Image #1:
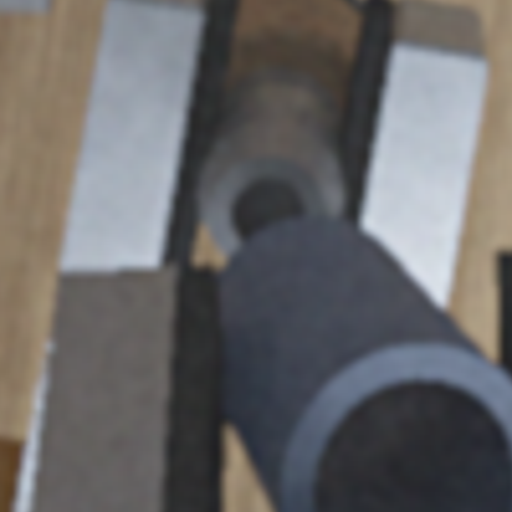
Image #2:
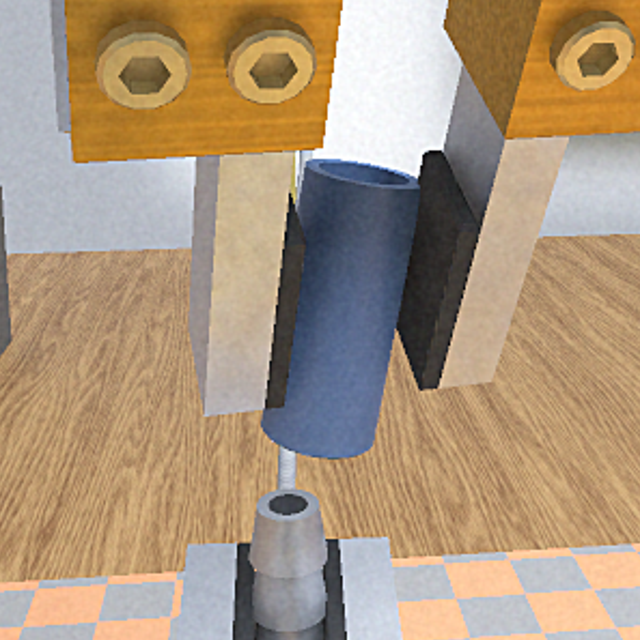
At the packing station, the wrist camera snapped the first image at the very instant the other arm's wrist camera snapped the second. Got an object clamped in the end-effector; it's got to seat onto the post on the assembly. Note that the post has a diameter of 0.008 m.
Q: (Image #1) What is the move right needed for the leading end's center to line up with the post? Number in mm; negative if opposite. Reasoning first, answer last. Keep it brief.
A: Leading end at (308, 327), post at (267, 215)
Gap along the axis ≈ 9.2 mm
Pushed straight on, it lands at (310, 282)
Its miss has a component of 43.3 px right
Scale that way ≈ 18.91 px/mm
Offset = 43.3 / 18.91 = 2.3 mm
Answer: -2.3
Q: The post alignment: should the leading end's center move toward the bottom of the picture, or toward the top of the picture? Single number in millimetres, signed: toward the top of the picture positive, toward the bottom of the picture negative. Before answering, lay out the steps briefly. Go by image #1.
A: Leading end at (308, 327), post at (267, 215)
Gap along the axis ≈ 9.2 mm
Pushed straight on, it lands at (310, 282)
Its miss has a component of 67.8 px toward the bottom of the picture
Scale that way ≈ 19.39 px/mm
Offset = 67.8 / 19.39 = 3.5 mm
Answer: 3.5
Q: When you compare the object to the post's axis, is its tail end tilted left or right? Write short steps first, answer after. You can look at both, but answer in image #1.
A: Leading end at (308, 327)
20 mm back along its center line: (387, 444)
If it were straight, that would be at (303, 450)
The difference has a component of 84.2 px right
At about 23.86 px/mm, that's 84.2 / 23.86 = 3.5 mm
Its tail end leans asin(3.5 / 20) = 10° that way, so its leading end points left
Answer: Right
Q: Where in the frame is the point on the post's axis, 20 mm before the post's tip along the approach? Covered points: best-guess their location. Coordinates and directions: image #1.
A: (256, 310)
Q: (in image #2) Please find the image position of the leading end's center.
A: (317, 433)
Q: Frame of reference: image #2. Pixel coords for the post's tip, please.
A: (287, 504)
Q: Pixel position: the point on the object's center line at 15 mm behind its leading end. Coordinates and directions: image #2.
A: (344, 285)
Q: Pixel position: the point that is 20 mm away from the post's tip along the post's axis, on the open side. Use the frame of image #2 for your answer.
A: (285, 317)
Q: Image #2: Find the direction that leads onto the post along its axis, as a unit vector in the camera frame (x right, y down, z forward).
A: [-0.01, 0.97, 0.24]
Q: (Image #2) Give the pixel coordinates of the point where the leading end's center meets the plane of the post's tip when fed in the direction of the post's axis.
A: (317, 519)
